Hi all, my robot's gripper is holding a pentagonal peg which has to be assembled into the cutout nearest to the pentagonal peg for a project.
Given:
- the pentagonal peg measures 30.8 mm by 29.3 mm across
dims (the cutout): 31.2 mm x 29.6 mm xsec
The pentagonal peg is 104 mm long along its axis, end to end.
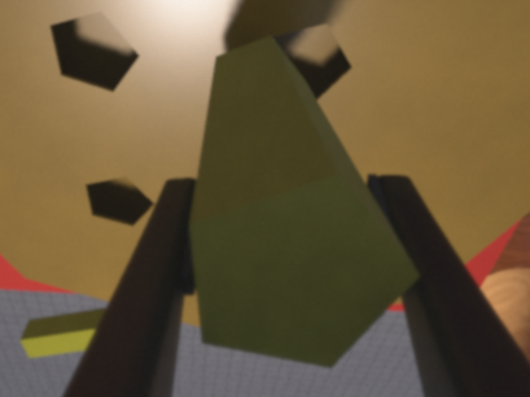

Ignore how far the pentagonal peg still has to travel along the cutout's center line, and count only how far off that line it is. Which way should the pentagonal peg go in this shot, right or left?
It should go right.
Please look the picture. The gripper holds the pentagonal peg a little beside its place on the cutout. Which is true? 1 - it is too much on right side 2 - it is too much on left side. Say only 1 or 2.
2
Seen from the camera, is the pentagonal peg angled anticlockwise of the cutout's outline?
Yes
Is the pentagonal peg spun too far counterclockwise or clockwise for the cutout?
Counterclockwise
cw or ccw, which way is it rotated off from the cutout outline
ccw
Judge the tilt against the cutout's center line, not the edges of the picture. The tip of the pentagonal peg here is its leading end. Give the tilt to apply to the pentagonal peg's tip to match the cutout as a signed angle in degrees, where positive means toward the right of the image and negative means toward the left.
+5°
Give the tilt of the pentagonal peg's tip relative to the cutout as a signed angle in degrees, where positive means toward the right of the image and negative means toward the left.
-5°
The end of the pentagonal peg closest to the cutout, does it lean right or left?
It leans left.
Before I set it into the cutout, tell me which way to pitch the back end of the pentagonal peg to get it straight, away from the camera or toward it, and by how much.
Away from the camera by 16°
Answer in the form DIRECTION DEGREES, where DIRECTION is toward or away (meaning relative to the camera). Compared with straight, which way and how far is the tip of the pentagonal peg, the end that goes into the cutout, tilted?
away 16
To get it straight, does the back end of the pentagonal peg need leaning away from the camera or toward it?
Away from the camera
